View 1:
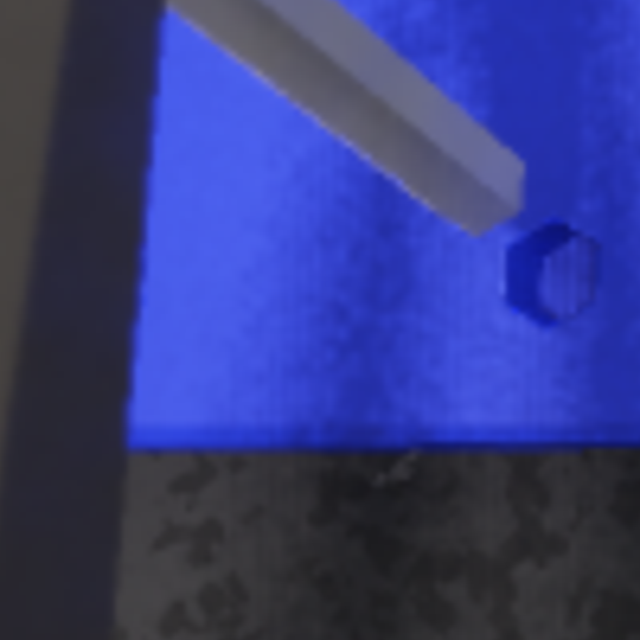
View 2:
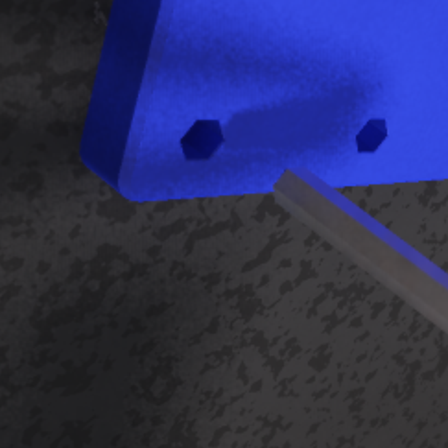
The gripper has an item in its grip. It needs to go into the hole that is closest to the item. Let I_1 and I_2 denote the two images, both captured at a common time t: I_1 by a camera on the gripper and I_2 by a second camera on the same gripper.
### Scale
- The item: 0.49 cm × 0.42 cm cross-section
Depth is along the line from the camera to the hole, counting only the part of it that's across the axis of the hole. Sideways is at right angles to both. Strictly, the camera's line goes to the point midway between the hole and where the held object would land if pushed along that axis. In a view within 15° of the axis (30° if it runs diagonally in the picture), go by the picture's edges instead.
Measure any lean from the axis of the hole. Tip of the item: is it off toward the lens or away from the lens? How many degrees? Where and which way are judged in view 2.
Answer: Toward the lens, 7°
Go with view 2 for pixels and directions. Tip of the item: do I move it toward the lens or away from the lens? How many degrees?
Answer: Away from the lens, 7°
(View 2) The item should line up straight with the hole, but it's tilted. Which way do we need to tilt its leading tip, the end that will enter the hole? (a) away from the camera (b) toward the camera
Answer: a
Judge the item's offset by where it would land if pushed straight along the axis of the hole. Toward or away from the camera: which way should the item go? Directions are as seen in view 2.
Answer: Toward the camera
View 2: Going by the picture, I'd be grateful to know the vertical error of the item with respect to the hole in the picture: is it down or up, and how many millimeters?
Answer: Up, 1.8 mm
